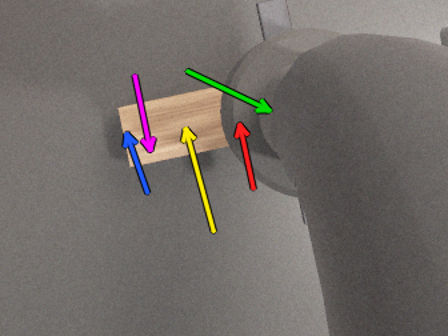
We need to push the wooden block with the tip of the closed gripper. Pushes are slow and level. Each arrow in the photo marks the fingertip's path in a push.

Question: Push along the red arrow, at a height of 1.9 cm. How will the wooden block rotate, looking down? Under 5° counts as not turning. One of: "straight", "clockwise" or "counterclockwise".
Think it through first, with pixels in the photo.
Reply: The push goes from (253, 188) to (239, 124).
In the photo, it goes mostly up.
The center of mass is at (185, 123).
The push's line passes right of the center of mass.
Pushing up, right of the center of mass, turns it counterclockwise.
Answer: counterclockwise
